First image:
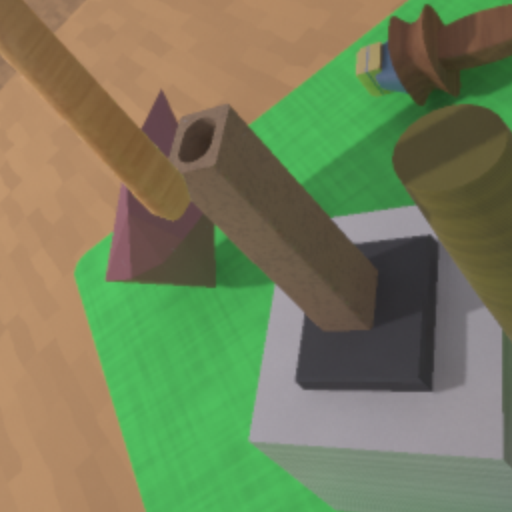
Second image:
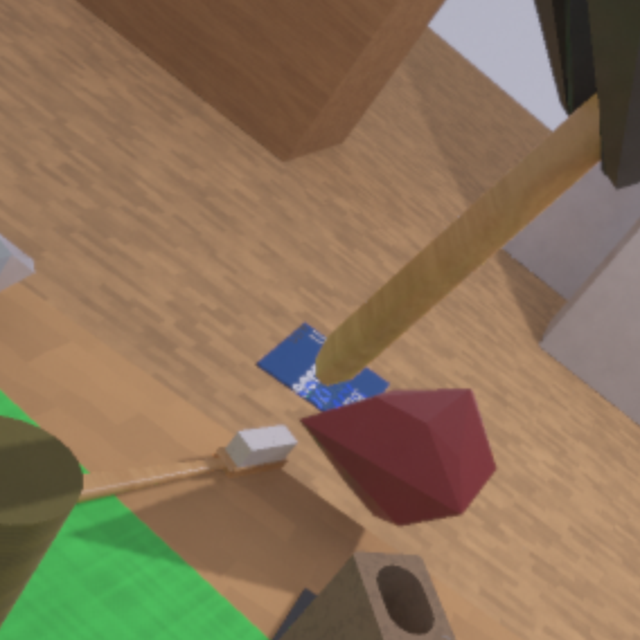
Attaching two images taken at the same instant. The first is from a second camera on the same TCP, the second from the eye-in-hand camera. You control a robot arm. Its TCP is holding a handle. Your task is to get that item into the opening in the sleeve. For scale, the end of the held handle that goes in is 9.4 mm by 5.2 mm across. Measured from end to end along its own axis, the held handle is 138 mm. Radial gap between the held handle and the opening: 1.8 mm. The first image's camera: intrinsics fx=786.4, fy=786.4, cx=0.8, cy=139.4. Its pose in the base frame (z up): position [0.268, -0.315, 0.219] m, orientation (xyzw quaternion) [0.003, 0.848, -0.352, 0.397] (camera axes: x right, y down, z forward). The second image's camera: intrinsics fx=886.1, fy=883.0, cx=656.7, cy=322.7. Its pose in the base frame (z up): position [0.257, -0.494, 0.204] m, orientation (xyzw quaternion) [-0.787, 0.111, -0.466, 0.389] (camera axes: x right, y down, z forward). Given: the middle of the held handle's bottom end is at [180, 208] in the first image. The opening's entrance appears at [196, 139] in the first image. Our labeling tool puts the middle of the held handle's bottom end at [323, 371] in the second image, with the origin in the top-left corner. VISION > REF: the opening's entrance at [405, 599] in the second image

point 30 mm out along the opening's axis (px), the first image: [114, 53]
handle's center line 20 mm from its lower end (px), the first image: [110, 133]
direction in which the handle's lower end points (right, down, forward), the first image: [0.67, 0.68, 0.30]
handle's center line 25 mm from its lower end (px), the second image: [431, 275]
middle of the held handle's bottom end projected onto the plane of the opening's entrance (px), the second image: [272, 436]
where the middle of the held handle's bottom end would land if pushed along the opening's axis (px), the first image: [226, 253]

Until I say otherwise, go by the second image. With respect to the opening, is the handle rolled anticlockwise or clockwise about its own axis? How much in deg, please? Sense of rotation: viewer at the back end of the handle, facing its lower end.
10 deg clockwise

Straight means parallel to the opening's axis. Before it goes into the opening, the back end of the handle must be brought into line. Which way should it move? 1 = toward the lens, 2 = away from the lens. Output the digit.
2

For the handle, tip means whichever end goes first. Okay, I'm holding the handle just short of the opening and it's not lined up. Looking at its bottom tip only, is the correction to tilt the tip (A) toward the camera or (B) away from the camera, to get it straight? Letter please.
A

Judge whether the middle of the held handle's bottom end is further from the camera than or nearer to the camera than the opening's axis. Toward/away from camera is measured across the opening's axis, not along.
further

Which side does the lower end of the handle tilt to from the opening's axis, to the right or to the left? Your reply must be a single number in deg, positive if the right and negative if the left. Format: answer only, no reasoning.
-9

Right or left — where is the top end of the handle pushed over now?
It is pushed over to the right.

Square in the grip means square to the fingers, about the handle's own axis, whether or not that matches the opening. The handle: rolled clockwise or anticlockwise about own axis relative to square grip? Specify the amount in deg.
12 deg clockwise
